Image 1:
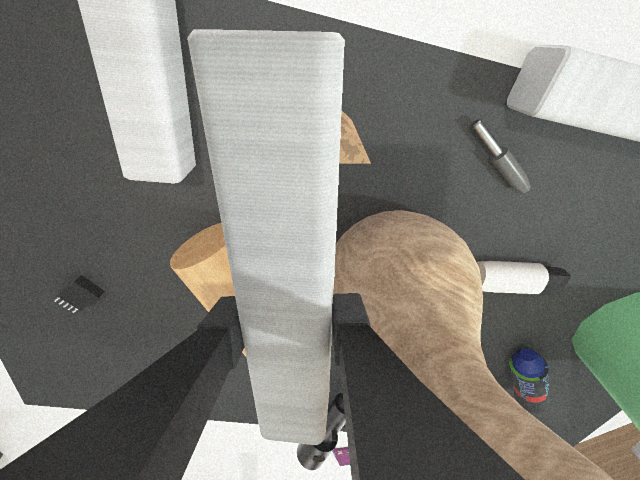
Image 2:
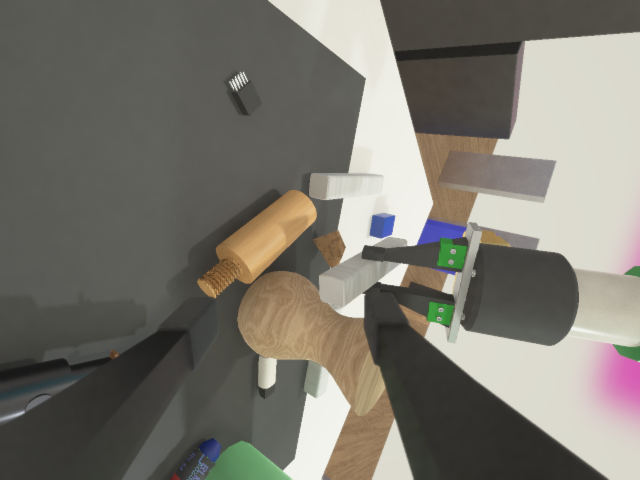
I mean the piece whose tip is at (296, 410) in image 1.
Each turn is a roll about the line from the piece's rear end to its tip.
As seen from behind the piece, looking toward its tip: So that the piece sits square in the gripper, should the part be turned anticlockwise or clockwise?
Anticlockwise
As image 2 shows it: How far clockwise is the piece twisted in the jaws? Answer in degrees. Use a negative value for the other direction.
-7
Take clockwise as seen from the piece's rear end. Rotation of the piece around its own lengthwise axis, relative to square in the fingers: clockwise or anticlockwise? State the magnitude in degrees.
Clockwise, 7 deg
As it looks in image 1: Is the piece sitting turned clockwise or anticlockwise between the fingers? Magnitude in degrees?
Clockwise, 7 deg
